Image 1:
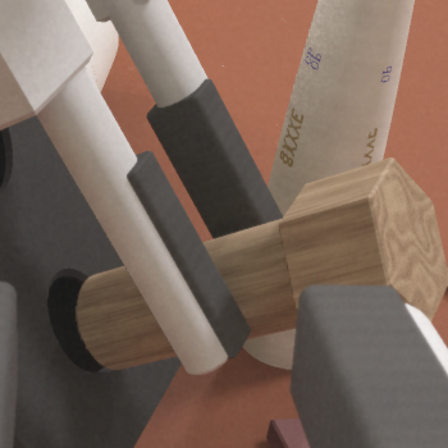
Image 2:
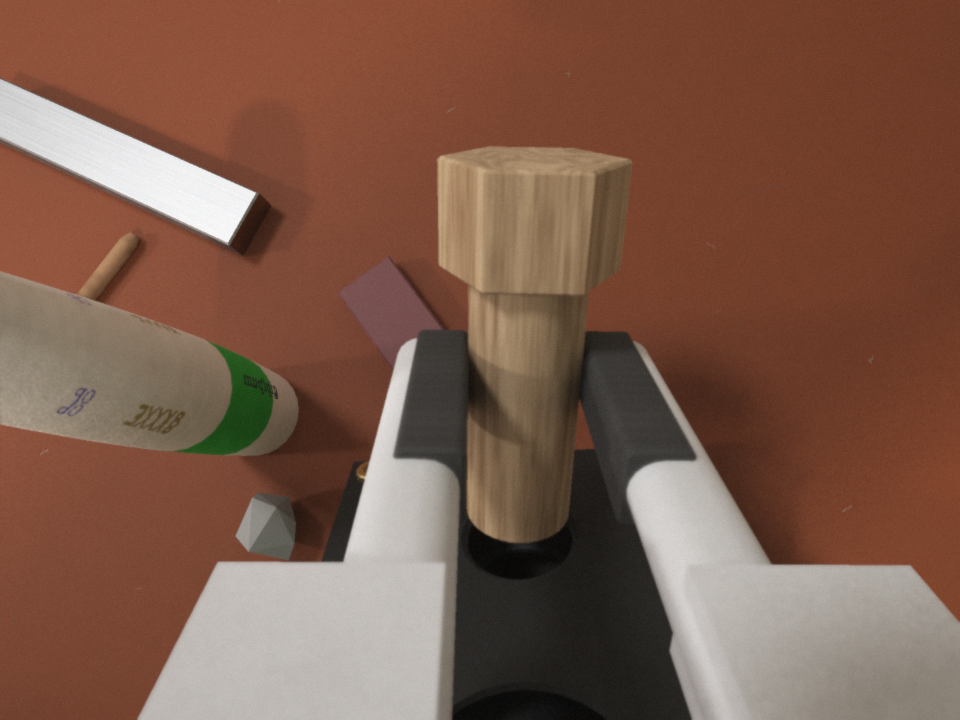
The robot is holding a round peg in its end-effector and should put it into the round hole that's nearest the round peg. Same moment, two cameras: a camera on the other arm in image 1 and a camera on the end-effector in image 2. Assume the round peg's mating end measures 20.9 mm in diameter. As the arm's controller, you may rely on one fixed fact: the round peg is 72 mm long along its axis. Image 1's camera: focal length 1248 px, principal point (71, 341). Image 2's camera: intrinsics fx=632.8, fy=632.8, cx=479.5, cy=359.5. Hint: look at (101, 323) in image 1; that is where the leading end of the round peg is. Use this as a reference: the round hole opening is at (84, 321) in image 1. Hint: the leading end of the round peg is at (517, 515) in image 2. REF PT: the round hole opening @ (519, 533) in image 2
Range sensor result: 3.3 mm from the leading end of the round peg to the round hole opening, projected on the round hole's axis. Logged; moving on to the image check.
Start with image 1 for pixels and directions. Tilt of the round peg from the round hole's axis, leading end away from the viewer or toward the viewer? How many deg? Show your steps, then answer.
If it were straight, the round peg would be seen about 57° from end-on
It's seen about 53° from end-on
Its rear end leans 57 - 53 = 4° toward the viewer, so its leading end points away from the viewer
Answer: Away, 4 deg
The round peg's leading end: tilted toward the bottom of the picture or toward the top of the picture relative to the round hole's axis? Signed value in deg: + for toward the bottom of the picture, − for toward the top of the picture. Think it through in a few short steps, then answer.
Leading end at (101, 323)
50 mm back along its center line: (306, 269)
If it were straight, that would be at (305, 239)
The difference has a component of 27.8 px toward the bottom of the picture
At about 5.27 px/mm, that's 27.8 / 5.27 = 5.3 mm
Its rear end leans asin(5.3 / 50) = 6° that way, so its leading end points toward the top of the picture
Answer: -6
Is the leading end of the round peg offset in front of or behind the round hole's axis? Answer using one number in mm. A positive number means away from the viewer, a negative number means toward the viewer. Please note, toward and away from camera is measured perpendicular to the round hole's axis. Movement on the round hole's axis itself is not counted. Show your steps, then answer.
Image 1: leading end at (101, 323), round hole at (84, 321)
Image 2: leading end at (517, 515), round hole at (519, 533)
Let g be the gap along the axis, d the offset away from image 1's camera, and s the offset downward in image 1
s ≈ 1.8 mm
In image 1 it looks 3.2 mm out along the axis: 0.83 g + 0.55 d = 3.2
In image 2 it looks -0.1 mm across the axis (right is positive): -0.93 d + 0.37 s = -0.1
Solving: g = 3.3 mm, d = 0.8 mm
Answer: 0.8
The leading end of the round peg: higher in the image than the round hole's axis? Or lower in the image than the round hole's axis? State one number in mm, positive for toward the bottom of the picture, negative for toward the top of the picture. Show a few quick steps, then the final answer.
Leading end at (101, 323), round hole at (84, 321)
Gap along the axis ≈ 3.3 mm
Pushed straight in, it lands at (89, 328)
Its miss has a component of 8.2 px toward the bottom of the picture
Scale that way ≈ 4.65 px/mm
Offset = 8.2 / 4.65 = 1.8 mm
Answer: 1.8
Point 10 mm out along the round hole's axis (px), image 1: (121, 306)
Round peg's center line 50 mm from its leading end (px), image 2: (528, 286)
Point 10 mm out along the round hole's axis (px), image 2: (516, 497)
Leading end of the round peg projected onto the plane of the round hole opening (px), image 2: (518, 527)
